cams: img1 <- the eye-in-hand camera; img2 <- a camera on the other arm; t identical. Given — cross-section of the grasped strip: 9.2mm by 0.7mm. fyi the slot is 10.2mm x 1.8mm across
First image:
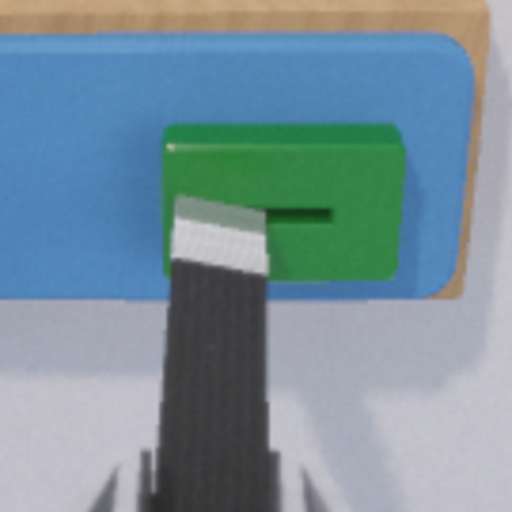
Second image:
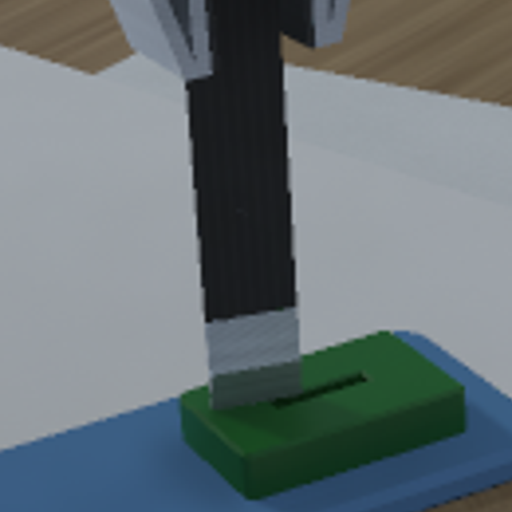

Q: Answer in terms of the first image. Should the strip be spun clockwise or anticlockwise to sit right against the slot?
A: anticlockwise

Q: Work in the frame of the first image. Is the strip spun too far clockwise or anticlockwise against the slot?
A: clockwise

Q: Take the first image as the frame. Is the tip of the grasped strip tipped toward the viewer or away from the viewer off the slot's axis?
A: Toward

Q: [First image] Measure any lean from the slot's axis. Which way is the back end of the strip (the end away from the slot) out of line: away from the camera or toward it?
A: Away from the camera

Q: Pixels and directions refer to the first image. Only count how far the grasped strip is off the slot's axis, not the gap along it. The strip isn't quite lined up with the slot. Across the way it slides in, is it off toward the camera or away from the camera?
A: toward

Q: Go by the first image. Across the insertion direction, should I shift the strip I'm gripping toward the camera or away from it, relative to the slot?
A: I should shift it away from the camera.

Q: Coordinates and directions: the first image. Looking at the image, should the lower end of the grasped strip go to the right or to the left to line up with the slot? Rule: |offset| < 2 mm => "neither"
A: Right

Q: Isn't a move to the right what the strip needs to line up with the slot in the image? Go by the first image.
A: Yes
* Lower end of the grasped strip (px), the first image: [220, 206]
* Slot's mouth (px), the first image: [282, 217]
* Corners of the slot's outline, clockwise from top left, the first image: [232, 209], [333, 209], [332, 224], [232, 224]
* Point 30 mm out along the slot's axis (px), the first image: [297, 401]
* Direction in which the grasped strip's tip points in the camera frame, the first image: [0.10, -0.53, 0.85]
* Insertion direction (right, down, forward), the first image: [0.09, -0.44, 0.89]
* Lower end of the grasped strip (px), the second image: [256, 400]
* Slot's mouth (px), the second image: [320, 389]
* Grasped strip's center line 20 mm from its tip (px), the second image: [244, 223]
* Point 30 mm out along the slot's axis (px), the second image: [295, 108]
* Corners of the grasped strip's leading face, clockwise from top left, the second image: [210, 406], [300, 389], [302, 393], [212, 410]
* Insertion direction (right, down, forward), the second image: [0.09, 0.90, 0.43]
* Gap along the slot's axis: 0 mm
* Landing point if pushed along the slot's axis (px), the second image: [257, 401]
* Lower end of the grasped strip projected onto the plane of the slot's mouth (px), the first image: [220, 205]

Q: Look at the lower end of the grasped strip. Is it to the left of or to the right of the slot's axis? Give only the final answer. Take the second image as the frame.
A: Left

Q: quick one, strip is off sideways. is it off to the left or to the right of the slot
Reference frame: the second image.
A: to the left
